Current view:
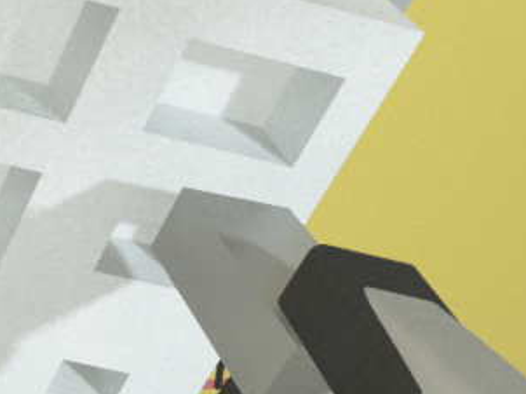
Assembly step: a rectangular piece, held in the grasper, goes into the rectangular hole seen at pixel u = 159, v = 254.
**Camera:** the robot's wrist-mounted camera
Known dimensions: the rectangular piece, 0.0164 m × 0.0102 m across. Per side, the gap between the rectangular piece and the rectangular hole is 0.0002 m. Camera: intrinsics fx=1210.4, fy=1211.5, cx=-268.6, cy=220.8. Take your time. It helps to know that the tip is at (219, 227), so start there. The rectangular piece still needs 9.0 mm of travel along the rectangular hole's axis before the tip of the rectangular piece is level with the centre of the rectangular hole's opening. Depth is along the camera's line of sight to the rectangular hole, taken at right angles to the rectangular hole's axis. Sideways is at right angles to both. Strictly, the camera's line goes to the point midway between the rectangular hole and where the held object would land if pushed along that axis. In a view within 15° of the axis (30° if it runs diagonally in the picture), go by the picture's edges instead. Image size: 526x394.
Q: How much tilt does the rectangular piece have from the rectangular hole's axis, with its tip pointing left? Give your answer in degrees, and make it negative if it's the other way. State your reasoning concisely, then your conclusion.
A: Tip at (219, 227)
20 mm back along its center line: (284, 317)
If it were straight, that would be at (273, 317)
The difference has a component of 9.6 px right
At about 8.55 px/mm, that's 9.6 / 8.55 = 1.1 mm
Its tail end leans asin(1.1 / 20) = 3° that way, so its tip points left
Answer: 3
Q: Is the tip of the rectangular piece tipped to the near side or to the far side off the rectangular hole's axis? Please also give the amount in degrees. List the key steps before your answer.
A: If it were straight, the rectangular piece would be seen about 40° from end-on
It's seen about 42° from end-on
Its tail end leans 42 - 40 = 2° to the far side, so its tip points to the near side
Answer: 2° to the near side
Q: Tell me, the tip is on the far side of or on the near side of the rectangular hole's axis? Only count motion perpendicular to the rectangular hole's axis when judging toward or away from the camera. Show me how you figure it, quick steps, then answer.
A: Tip at (219, 227), rectangular hole at (159, 254)
Gap along the axis ≈ 9.0 mm
Pushed straight in, it lands at (198, 193)
Its miss has a component of 38.5 px to the near side
Scale that way ≈ 5.4 px/mm
Offset = 38.5 / 5.4 = 7.1 mm
Answer: Near side
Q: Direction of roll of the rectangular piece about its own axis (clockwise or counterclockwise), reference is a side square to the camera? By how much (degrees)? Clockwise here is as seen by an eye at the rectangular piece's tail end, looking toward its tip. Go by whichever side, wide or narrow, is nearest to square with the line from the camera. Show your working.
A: Across its tip, its midline runs from (202, 257) to (236, 197)
Square to the camera, that would run from (186, 248) to (252, 207)
So it's rolled about 36° counterclockwise
Answer: 36° counterclockwise
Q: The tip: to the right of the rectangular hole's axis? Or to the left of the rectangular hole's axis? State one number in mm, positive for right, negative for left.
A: 9.0
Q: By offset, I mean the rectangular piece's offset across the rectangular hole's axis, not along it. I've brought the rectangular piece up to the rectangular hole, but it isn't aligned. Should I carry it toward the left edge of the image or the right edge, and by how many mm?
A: The left edge, 9.0 mm
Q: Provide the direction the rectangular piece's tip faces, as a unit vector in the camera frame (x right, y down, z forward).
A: [-0.07, -0.55, 0.83]
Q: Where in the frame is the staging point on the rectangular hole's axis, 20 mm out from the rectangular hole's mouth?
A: (202, 339)
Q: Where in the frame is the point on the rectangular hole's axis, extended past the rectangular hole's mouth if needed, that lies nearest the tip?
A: (177, 291)
